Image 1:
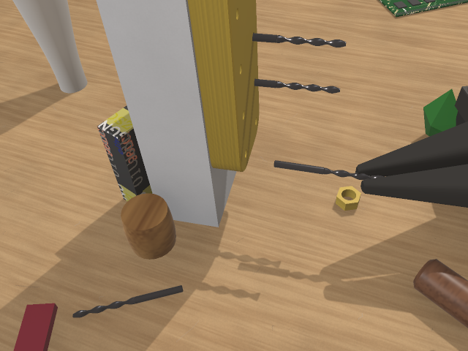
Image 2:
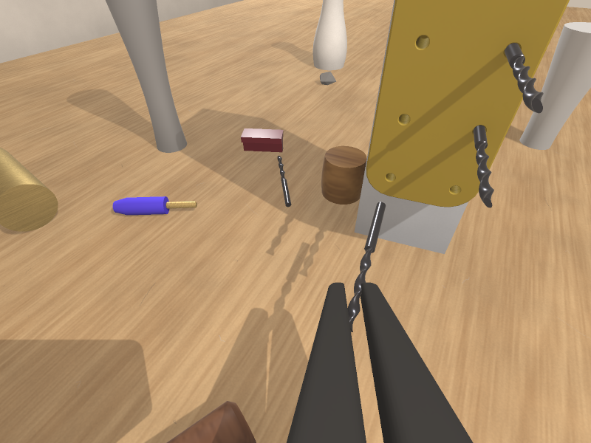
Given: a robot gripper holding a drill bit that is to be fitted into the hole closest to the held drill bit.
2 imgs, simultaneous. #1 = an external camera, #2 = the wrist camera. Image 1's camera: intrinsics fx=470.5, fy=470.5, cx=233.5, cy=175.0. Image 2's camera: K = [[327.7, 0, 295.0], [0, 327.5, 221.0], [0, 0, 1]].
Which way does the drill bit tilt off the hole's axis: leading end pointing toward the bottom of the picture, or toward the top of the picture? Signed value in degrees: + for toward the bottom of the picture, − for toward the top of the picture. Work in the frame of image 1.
-1
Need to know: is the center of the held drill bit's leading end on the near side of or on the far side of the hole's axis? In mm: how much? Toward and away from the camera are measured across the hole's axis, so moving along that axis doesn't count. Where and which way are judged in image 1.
Far side, 2.2 mm
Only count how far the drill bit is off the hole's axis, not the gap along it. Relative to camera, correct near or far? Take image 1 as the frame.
Near
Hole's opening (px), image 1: (246, 153)
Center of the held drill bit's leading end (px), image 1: (274, 163)
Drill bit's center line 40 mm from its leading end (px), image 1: (353, 175)
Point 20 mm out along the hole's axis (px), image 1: (284, 158)
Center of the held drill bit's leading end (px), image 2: (381, 205)
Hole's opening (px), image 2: (390, 177)
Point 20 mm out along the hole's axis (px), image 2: (383, 205)
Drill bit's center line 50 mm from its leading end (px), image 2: (354, 307)
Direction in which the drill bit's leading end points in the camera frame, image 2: [0.34, -0.65, 0.68]
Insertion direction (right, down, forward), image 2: [0.34, -0.63, 0.70]
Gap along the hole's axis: 14.9 mm
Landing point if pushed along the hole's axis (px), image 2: (386, 184)
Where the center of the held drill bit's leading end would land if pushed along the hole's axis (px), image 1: (246, 159)
